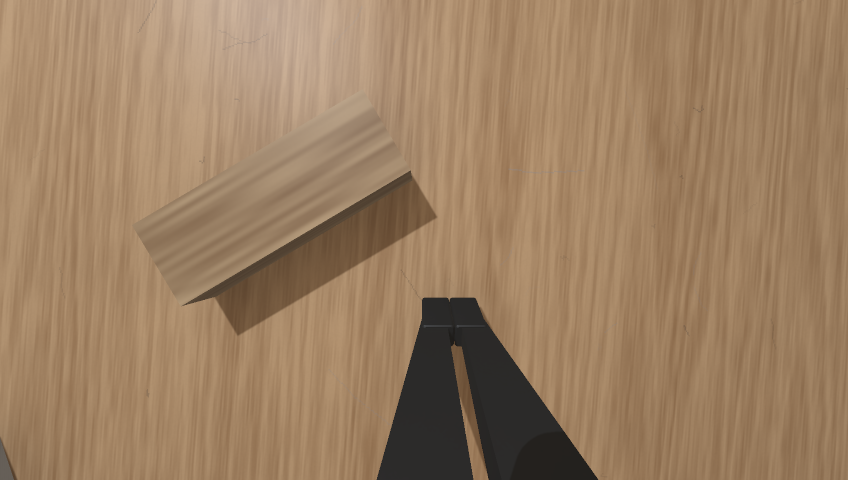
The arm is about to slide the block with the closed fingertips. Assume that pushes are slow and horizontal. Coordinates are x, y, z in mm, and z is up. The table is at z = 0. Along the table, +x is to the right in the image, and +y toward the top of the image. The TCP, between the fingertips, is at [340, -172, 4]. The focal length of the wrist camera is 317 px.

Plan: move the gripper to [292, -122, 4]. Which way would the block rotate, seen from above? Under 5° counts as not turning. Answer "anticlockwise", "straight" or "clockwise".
anticlockwise

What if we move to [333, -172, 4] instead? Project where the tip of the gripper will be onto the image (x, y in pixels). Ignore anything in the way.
[430, 306]
